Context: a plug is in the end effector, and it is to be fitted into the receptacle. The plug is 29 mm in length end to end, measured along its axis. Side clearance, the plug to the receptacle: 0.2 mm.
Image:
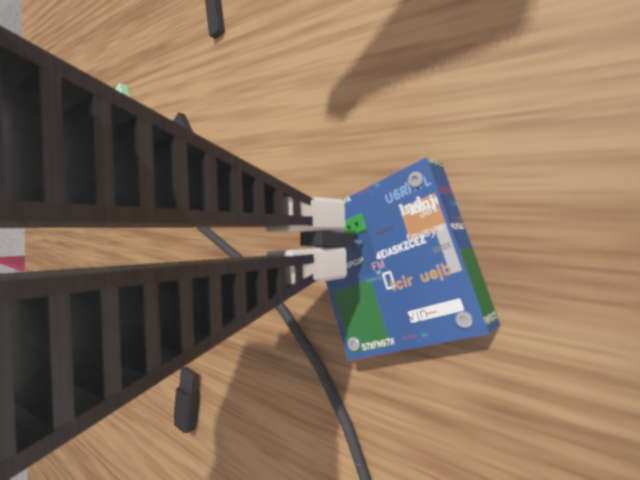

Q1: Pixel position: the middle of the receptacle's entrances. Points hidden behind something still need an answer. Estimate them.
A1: [352, 226]

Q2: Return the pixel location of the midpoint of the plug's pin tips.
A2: [356, 242]

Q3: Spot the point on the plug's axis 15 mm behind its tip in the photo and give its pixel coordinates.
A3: [334, 240]

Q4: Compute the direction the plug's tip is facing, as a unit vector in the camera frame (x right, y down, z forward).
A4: [0.56, 0.04, 0.83]

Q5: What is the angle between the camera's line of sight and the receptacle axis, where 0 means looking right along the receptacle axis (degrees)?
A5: 34.1 degrees

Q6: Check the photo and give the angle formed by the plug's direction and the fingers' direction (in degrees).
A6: 6.3 degrees

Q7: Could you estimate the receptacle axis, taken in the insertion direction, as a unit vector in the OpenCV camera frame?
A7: [0.63, -0.03, 0.78]

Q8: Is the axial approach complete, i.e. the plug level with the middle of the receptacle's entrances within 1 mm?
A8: yes

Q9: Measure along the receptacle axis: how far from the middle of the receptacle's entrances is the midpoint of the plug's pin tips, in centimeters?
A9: 0.04 cm

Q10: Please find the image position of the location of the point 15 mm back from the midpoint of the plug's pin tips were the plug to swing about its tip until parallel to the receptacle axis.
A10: [331, 243]

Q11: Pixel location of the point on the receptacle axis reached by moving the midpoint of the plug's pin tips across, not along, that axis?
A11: [351, 226]

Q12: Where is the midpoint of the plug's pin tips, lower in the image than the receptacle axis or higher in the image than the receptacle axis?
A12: lower

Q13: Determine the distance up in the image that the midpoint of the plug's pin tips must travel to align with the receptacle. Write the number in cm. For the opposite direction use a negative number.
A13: 0.58

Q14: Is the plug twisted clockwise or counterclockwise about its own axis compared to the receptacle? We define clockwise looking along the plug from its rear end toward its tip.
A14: clockwise

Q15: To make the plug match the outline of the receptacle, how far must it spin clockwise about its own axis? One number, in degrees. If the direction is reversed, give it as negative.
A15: -17.8

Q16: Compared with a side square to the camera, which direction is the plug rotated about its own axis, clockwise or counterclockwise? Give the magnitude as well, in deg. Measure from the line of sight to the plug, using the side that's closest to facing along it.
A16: counterclockwise, 5.6 degrees

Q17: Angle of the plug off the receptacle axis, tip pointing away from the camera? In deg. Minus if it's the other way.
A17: 5.0

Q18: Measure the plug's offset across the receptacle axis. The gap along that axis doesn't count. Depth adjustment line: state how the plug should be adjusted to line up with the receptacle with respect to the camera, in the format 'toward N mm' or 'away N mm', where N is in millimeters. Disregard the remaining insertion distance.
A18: away 2.0 mm

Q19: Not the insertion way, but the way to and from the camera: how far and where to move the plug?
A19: 2.0 mm farther from the camera

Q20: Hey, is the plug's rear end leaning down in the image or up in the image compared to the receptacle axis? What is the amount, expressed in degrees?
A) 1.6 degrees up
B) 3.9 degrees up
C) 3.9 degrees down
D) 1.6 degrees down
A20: B

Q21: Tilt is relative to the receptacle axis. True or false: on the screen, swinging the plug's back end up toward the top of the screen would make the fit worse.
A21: True
